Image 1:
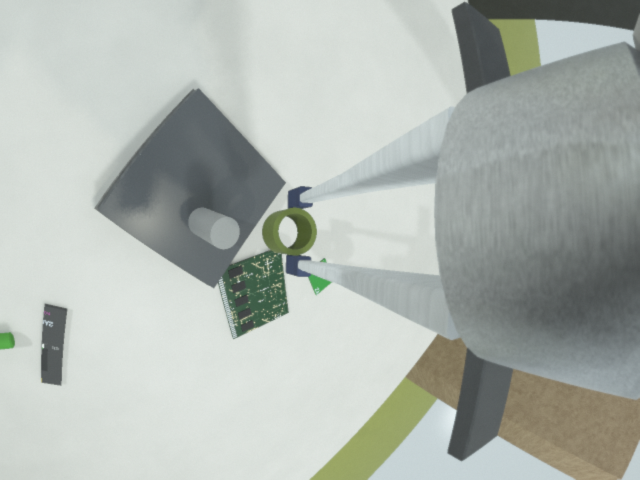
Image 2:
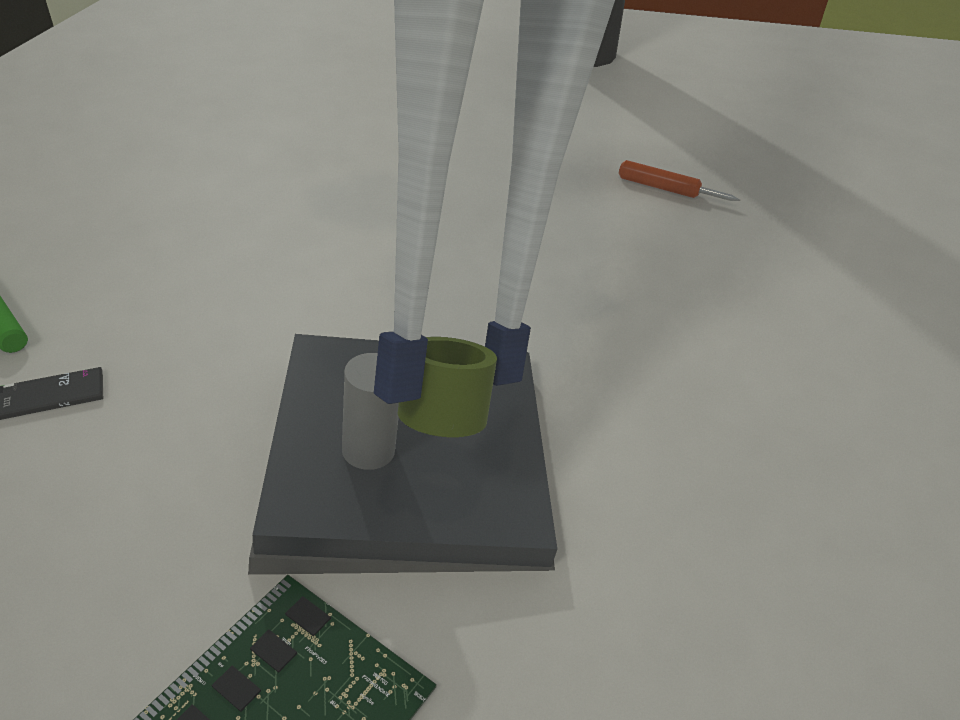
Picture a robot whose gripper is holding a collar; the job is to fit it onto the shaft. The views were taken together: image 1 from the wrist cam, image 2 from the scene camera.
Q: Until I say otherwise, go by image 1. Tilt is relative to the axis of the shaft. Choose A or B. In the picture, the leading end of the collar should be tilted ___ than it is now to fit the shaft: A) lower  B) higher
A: B
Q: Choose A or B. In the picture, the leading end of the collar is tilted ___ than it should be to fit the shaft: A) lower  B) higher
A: A
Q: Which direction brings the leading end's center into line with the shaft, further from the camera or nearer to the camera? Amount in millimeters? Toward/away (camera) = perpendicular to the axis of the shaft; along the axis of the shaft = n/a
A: Nearer, 31.1 mm
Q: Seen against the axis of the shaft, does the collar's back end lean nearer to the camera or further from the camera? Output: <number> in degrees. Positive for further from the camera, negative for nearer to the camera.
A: -20
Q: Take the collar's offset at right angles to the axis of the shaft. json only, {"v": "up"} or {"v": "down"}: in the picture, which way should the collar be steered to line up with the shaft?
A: {"v": "down"}
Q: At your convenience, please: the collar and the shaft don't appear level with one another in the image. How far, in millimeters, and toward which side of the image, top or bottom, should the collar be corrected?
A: Toward the bottom, 13.0 mm
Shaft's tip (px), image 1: x=225, y=233
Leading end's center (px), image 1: x=282, y=232
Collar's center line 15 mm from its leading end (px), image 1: x=291, y=231
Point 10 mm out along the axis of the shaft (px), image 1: x=233, y=237
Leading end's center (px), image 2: x=442, y=417
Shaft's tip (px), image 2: x=374, y=371
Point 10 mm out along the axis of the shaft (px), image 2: x=375, y=348
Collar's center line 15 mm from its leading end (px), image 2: x=448, y=369
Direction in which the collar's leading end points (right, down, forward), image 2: [-0.14, 0.93, 0.33]
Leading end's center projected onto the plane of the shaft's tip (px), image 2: x=439, y=437
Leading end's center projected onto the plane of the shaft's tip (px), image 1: x=274, y=229
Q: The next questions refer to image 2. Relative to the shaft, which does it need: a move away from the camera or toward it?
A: away
